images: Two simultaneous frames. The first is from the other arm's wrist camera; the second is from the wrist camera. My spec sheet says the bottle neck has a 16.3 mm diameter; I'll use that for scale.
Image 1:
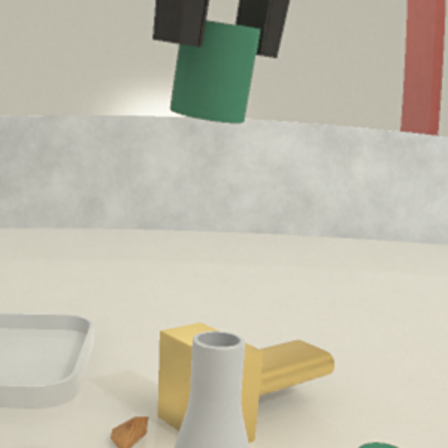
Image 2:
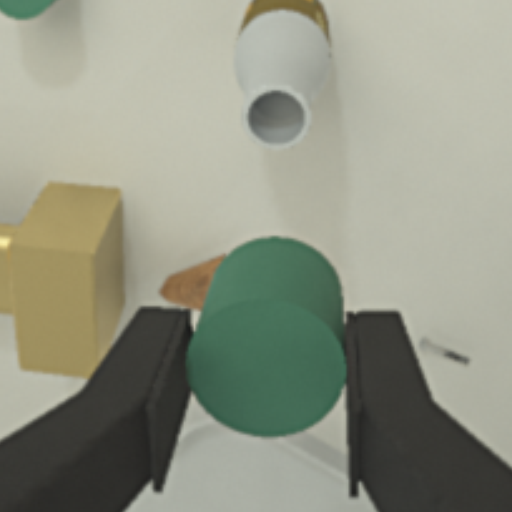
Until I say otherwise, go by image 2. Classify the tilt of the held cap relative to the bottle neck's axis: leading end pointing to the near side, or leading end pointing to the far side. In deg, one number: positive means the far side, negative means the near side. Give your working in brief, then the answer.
Leading end at (276, 297)
20 mm back along its center line: (269, 348)
If it were straight, that would be at (272, 366)
The difference has a component of 17.4 px to the near side
At about 5.45 px/mm, that's 17.4 / 5.45 = 3.2 mm
Its back end leans asin(3.2 / 20) = 9° that way, so its leading end points to the far side
Answer: 9
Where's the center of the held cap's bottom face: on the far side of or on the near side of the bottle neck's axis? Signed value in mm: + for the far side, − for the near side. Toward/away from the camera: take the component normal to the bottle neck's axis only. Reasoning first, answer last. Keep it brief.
Image 2: leading end at (276, 297), bottle neck at (276, 117)
Image 1: leading end at (206, 115), bottle neck at (218, 339)
Let g be the gap along the axis, d the offset away from image 2's camera, and s the offset to the right in image 2
s ≈ 2.8 mm
In image 2 it looks 30.0 mm out along the axis: 0.35 g + 0.94 d - 0.02 s = 30.0
In image 1 it looks 64.4 mm out along the axis: 0.94 g + 0.27 d - 0.21 s = 64.4
Solving: g = 67.1 mm, d = 7.0 mm
Answer: 7.0
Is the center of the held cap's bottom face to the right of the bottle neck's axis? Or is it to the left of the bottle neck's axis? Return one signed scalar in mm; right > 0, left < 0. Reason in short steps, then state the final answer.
Leading end at (276, 297), bottle neck at (276, 117)
Gap along the axis ≈ 67.1 mm
Pushed straight on, it lands at (286, 147)
Its miss has a component of 12.0 px right
Scale that way ≈ 4.34 px/mm
Offset = 12.0 / 4.34 = 2.8 mm
Answer: 2.8
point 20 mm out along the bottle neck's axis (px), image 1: (222, 276)
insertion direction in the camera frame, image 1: [-0.02, 0.93, 0.37]
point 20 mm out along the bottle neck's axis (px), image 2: (273, 150)
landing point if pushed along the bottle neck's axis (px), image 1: (198, 333)
